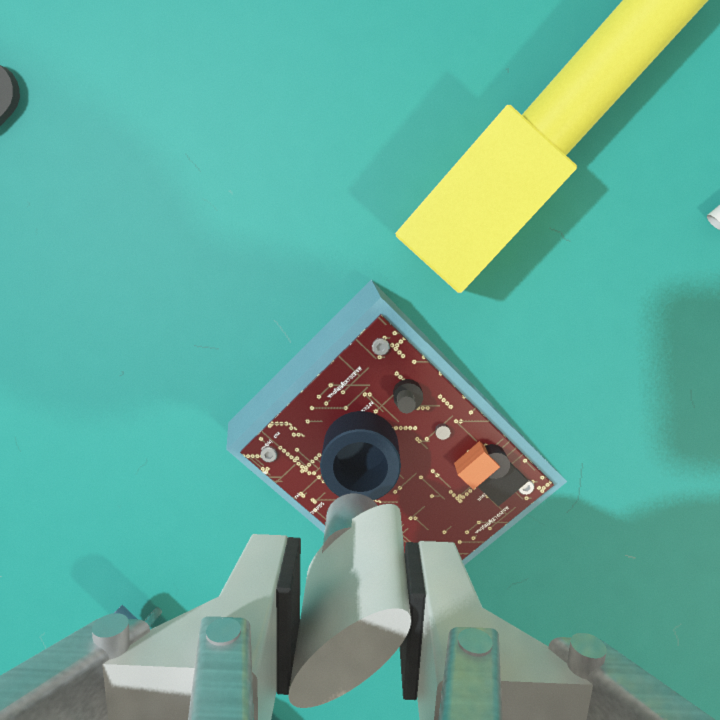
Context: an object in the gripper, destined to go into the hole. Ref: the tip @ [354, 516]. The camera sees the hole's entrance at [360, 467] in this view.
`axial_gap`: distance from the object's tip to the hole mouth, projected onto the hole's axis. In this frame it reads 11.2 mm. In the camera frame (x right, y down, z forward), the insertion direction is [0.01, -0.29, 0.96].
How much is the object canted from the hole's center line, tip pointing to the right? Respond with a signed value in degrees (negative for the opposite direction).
0
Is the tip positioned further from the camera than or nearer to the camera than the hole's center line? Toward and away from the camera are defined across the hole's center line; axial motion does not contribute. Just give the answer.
Further
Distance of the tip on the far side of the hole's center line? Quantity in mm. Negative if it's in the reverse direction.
6.6
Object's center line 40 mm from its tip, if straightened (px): [348, 652]
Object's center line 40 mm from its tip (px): [348, 652]
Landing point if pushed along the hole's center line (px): [355, 491]
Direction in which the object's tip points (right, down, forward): [0.01, -0.29, 0.96]
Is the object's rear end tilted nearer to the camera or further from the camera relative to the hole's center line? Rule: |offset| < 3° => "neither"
neither
